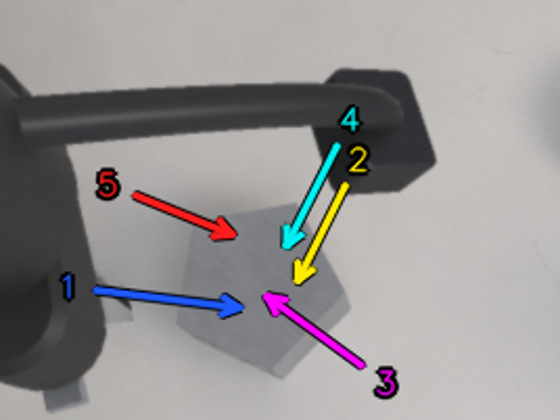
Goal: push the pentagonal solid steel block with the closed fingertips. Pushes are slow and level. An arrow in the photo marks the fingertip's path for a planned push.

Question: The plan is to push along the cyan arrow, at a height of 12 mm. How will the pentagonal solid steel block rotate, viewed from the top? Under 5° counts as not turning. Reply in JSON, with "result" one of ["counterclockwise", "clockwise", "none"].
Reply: {"result": "none"}
